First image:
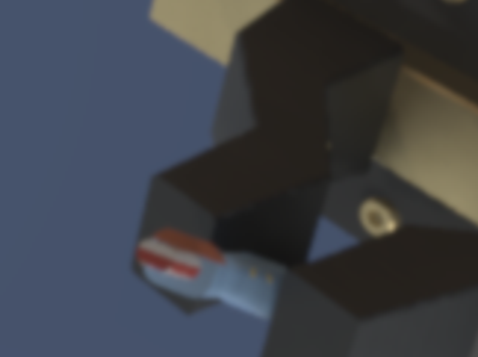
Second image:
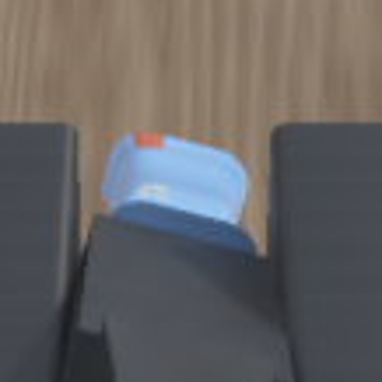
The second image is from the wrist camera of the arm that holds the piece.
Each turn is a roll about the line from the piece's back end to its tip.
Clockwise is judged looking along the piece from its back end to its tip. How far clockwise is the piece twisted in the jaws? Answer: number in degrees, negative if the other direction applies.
+15
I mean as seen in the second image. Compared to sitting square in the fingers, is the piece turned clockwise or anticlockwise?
Clockwise
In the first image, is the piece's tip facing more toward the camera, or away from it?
Toward
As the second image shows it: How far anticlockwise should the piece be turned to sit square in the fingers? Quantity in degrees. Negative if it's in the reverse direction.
+15
